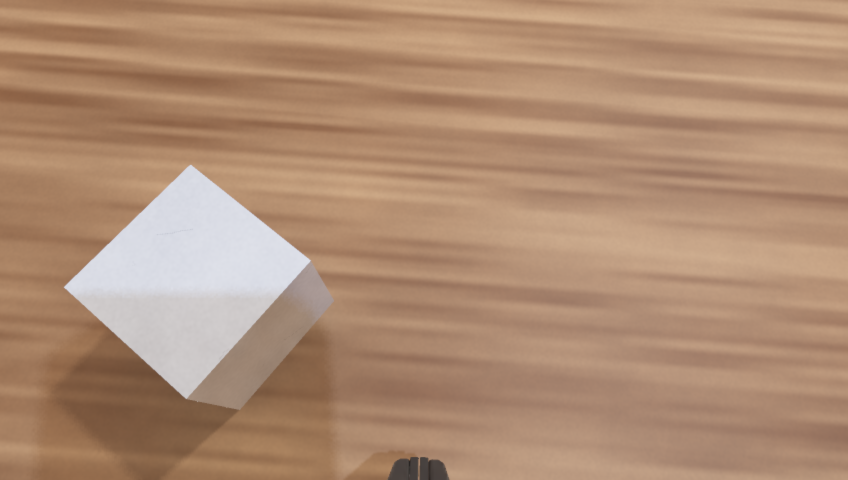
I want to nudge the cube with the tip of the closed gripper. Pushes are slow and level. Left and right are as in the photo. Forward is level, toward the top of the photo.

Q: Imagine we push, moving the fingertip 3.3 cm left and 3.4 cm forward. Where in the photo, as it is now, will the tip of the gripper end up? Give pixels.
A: (244, 274)

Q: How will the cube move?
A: It slides, and turns counterclockwise by about 20° (seen from above).

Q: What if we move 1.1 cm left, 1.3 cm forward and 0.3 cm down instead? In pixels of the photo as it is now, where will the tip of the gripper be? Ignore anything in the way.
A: (357, 389)

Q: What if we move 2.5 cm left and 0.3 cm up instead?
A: (265, 470)

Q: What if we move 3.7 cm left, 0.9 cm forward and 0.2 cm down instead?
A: (208, 415)
